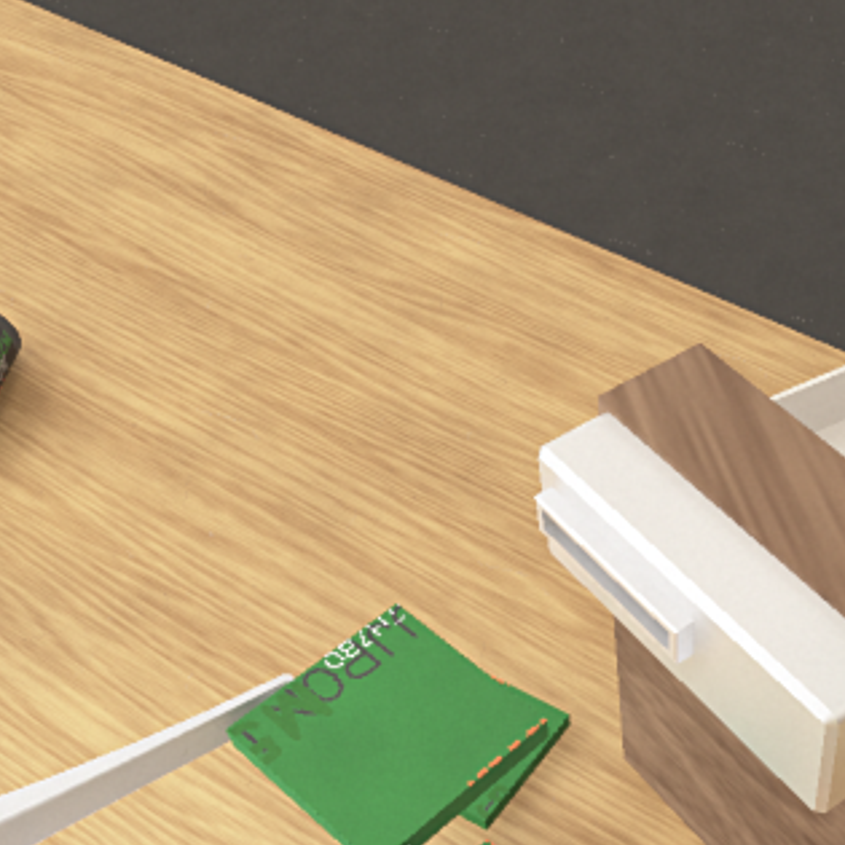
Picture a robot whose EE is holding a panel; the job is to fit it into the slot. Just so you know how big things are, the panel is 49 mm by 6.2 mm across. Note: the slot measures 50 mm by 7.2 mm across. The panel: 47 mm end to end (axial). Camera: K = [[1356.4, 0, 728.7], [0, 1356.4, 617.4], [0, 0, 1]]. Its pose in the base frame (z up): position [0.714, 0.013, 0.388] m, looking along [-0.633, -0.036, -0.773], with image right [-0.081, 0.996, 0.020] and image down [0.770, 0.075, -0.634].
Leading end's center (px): x=471, y=667
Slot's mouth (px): x=603, y=578
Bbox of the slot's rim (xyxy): [541, 508, 669, 652]
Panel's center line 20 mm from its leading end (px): x=402, y=722
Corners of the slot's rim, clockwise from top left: x=541, y=508, x=669, y=632, x=669, y=652, x=543, y=529
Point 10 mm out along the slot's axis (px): x=569, y=598
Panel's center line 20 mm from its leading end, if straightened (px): x=393, y=714
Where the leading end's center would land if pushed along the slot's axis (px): x=612, y=583
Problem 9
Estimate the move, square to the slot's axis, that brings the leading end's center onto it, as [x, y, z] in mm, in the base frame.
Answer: [-2.4, -2.4, -1.3]
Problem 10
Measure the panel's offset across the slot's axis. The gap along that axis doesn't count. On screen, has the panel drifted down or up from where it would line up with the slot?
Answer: Down
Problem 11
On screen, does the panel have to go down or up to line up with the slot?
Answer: Up
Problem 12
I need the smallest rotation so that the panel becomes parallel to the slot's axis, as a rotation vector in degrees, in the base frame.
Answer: [0, 0, -9]
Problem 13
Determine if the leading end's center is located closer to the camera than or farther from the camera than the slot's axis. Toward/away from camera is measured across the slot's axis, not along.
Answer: Closer
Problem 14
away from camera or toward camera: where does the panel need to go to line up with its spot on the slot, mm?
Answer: away from camera, 3.0 mm
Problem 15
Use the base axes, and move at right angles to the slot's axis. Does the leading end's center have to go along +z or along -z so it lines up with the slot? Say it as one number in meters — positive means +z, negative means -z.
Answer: -0.0013
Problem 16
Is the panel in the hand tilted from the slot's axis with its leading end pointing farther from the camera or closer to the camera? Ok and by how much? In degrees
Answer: 5 degrees farther
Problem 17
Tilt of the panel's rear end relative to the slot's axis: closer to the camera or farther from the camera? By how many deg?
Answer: 5 degrees closer
